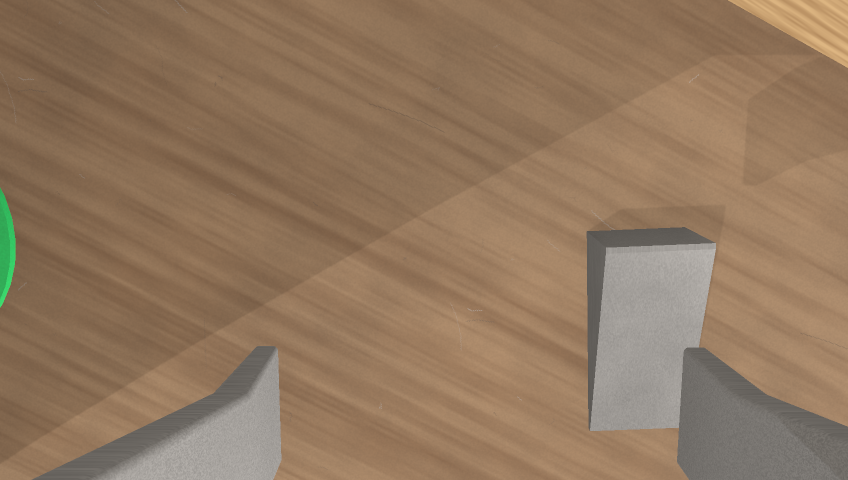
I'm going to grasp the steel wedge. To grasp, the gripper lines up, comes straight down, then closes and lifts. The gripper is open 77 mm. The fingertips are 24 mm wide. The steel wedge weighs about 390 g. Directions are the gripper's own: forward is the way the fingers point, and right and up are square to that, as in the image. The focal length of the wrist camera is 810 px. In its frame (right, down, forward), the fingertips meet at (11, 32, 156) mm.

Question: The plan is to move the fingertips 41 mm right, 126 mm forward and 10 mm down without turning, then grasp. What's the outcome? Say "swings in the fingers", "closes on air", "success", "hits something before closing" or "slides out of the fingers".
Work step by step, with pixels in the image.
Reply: Open fingertips: (464, 297) and (685, 297)
Their height above the table: 19 mm
Way in: a finger hits the steel wedge at (700, 270).
Answer: hits something before closing
